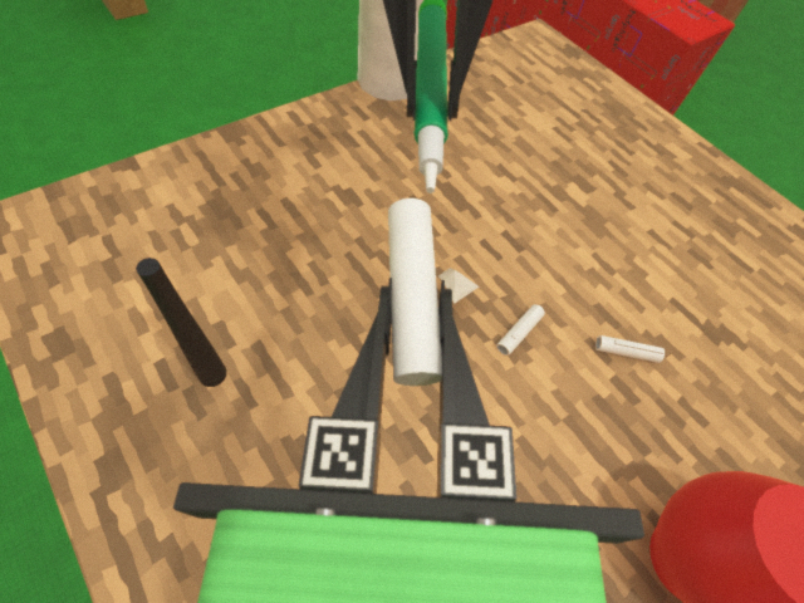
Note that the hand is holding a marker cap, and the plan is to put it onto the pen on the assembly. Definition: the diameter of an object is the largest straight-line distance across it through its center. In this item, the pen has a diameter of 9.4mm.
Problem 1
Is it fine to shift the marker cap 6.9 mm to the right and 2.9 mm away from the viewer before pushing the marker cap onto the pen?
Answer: No. Tilt the marker cap's rear end 4° to the left and 7° toward the viewer, pivoting on its leading end. Then make that move, and push it straight on.
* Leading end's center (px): [409, 211]
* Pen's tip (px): [430, 190]
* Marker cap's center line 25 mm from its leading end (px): [413, 279]
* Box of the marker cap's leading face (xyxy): [388, 197, 430, 223]
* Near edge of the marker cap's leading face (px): [409, 197]
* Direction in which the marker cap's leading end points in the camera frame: [-0.04, -0.90, 0.42]
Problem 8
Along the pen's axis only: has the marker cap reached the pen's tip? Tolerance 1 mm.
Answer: No
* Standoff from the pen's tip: 12.4 mm
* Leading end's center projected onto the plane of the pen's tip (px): [410, 183]
